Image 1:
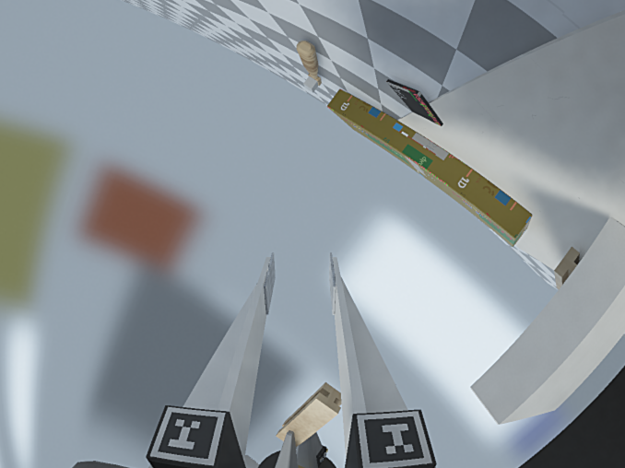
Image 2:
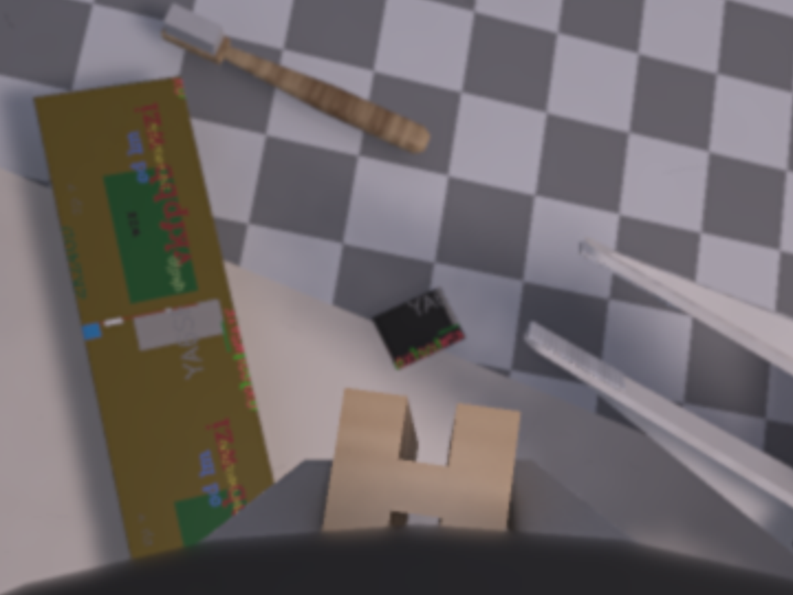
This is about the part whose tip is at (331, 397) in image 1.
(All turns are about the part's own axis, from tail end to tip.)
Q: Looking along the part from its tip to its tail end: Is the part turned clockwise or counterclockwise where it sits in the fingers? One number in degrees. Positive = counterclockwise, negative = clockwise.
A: 8
